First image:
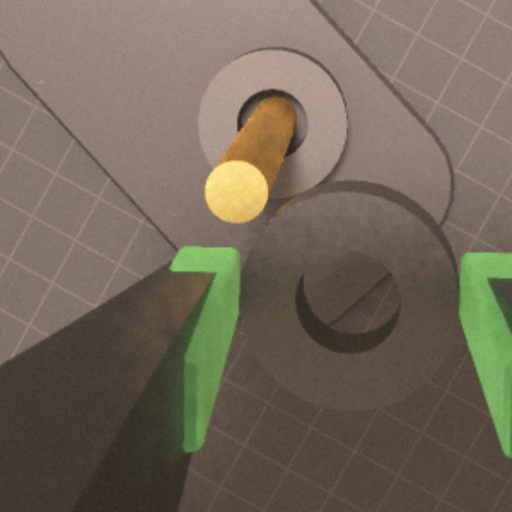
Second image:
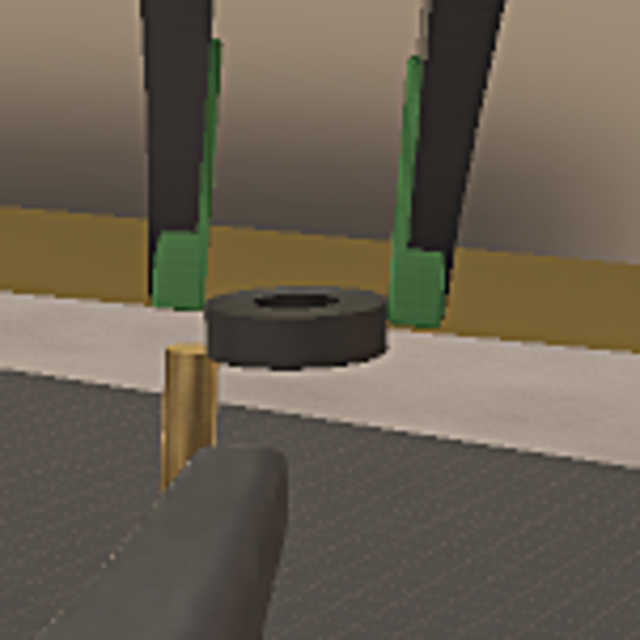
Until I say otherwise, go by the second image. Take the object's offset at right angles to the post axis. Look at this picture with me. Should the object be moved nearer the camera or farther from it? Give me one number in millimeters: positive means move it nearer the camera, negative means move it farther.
-9.3 mm
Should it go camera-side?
No.
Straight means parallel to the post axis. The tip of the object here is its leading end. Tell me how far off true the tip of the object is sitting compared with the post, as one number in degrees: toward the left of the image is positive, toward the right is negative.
-4°
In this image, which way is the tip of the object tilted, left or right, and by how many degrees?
Right, 4 degrees
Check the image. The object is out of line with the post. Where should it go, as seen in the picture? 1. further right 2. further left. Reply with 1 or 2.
2
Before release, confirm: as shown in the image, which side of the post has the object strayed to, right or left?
Right
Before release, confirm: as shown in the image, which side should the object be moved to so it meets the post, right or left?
Left
